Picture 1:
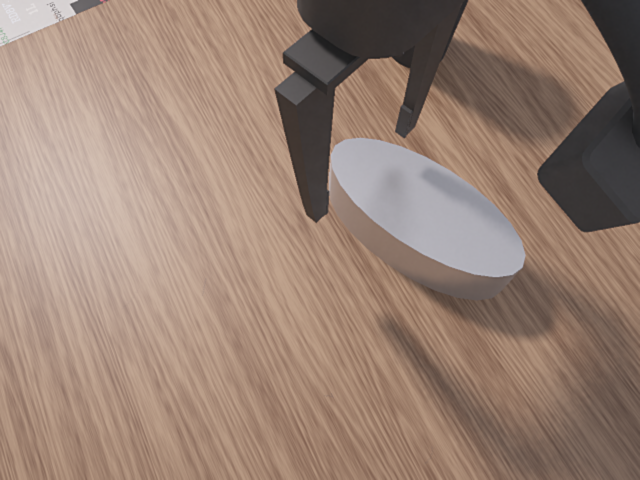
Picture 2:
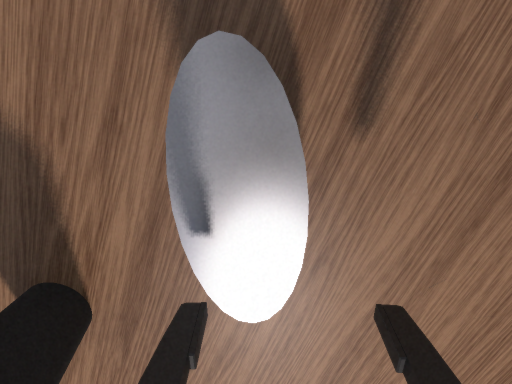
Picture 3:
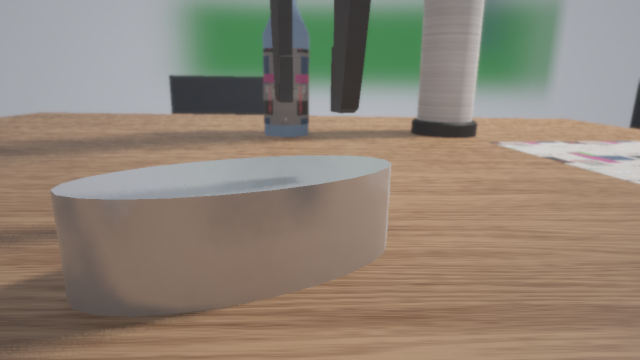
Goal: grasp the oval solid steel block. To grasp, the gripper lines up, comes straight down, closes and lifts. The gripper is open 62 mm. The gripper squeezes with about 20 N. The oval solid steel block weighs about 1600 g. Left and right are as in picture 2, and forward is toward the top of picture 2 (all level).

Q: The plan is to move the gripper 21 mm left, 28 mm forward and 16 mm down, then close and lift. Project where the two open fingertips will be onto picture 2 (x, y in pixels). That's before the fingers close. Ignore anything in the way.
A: [156, 222] and [317, 222]

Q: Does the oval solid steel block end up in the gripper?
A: No.

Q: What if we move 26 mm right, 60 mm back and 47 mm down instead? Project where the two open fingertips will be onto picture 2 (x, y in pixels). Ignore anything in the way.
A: [271, 327] and [378, 329]

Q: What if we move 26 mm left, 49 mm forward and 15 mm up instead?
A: [90, 207] and [321, 208]

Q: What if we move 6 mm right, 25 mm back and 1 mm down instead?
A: [225, 353] and [378, 355]

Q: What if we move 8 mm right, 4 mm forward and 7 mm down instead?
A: [229, 288] and [390, 290]

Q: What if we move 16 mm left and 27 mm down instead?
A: [181, 263] and [318, 264]

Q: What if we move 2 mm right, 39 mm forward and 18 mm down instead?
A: [215, 192] and [380, 192]

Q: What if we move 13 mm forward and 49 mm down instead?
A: [222, 216] and [346, 217]
